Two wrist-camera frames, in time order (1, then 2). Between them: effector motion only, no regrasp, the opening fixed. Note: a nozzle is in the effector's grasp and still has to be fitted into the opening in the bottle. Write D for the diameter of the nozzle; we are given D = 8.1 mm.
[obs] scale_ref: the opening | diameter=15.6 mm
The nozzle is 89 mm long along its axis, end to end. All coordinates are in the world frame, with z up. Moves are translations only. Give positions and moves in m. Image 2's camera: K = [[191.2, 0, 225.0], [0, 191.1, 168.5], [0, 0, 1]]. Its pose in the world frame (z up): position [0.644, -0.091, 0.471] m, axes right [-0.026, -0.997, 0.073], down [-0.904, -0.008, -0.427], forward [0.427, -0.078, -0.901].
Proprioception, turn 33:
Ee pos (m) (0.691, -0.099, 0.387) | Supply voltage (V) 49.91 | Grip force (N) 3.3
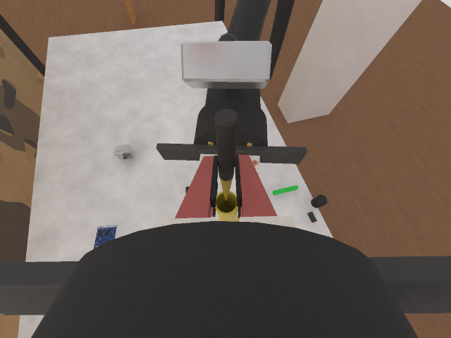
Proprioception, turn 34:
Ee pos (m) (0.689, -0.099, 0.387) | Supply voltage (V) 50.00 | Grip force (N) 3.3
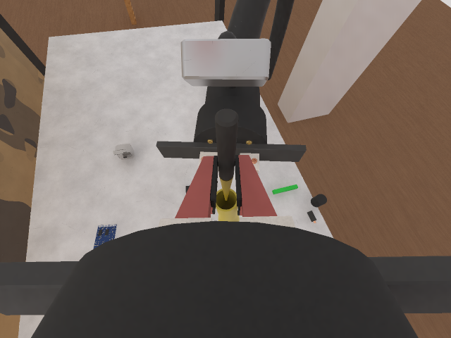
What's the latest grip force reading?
3.3 N
